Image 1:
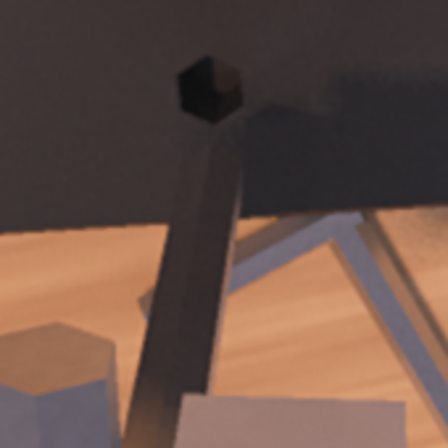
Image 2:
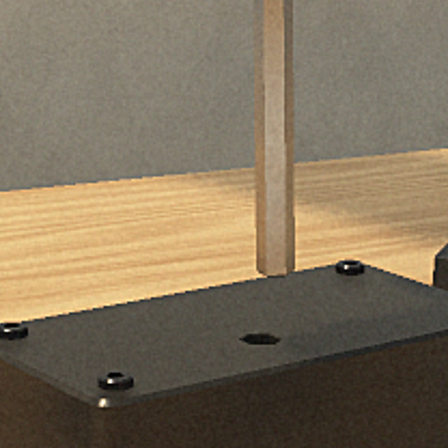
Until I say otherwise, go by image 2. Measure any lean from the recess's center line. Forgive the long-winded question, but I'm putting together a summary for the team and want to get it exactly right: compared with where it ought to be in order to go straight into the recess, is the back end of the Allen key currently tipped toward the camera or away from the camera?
Toward

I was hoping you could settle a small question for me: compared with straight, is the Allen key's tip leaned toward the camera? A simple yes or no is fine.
No

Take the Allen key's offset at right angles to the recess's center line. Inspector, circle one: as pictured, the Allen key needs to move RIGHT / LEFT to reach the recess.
Left

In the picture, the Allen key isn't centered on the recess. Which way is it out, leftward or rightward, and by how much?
Rightward, 1.8 mm

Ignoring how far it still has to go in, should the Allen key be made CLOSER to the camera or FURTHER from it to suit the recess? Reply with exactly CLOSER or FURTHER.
FURTHER

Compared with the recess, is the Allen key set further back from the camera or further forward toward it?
Further forward

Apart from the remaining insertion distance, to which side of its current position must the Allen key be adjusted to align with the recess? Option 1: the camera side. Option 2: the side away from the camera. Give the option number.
2
